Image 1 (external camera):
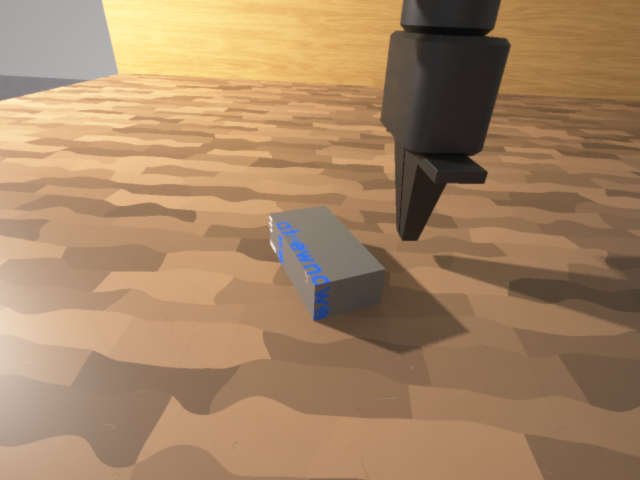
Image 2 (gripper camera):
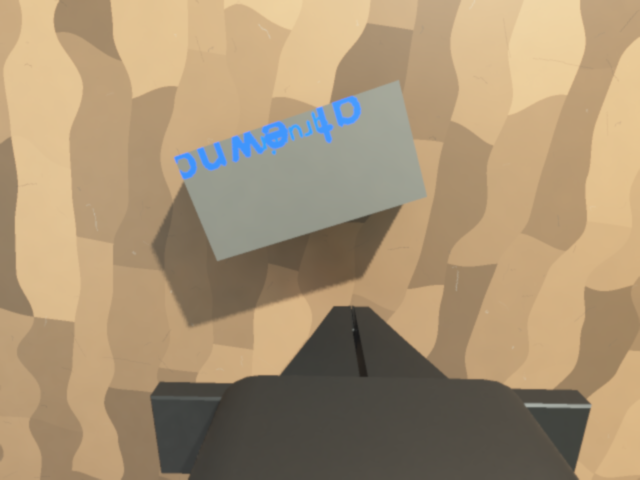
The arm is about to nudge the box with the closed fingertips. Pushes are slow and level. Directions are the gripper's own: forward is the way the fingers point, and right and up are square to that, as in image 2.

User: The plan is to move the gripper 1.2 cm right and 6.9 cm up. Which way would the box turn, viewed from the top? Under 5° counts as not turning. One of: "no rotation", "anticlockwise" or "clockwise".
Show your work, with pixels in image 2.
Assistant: The push goes from (350, 316) to (390, 134).
In image 2, it goes mostly up.
The center of mass is at (303, 173).
The push's line passes right of the center of mass.
Pushing up, right of the center of mass, turns it counterclockwise.
Answer: anticlockwise

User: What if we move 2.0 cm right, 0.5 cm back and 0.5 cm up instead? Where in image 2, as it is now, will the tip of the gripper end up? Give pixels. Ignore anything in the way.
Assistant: (406, 312)

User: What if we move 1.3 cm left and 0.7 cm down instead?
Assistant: (317, 330)
